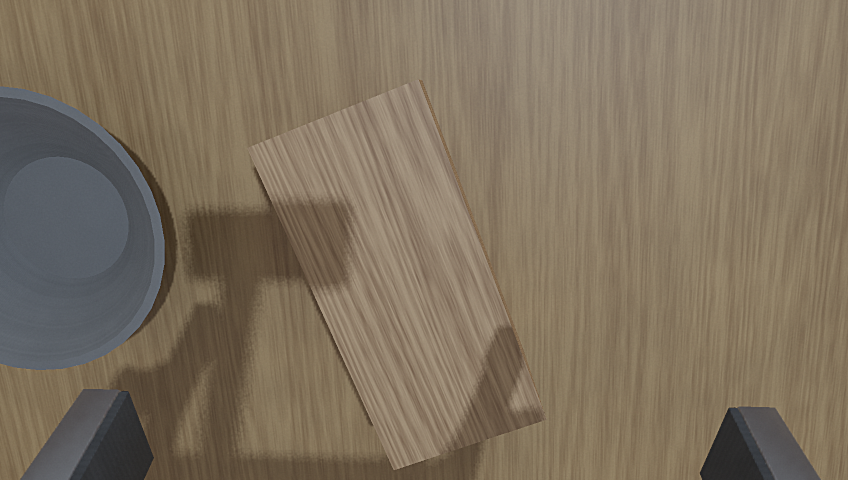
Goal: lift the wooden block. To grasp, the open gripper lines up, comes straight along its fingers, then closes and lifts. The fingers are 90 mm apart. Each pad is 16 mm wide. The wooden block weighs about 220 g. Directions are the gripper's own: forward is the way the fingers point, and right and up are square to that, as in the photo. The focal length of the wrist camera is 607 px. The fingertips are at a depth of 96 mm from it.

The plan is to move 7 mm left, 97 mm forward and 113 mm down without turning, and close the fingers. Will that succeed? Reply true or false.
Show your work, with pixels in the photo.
Open fingertips: (294, 409) and (522, 416)
Their height above the table: 23 mm
Way in: clear.
The fingers overlap it by 29 mm from their tips.
They meet a corner or a slope.
That's too steep for friction to hold.
Answer: false

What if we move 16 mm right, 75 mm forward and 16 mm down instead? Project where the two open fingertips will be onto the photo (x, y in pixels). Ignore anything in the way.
(324, 244) and (652, 252)

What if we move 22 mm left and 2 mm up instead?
(2, 414) and (574, 430)
